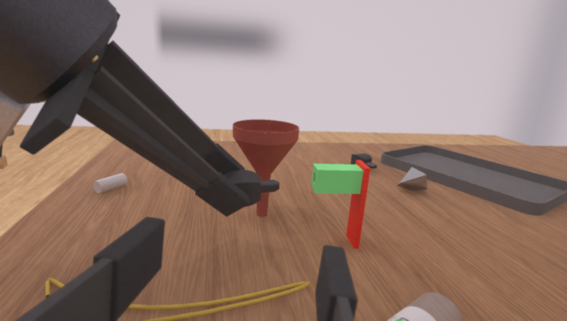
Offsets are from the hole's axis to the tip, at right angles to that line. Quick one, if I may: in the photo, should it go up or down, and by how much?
Up, 6.0 mm

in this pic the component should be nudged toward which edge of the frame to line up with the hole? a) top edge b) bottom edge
a

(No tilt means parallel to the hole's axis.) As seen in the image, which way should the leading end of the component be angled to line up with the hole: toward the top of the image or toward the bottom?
bottom
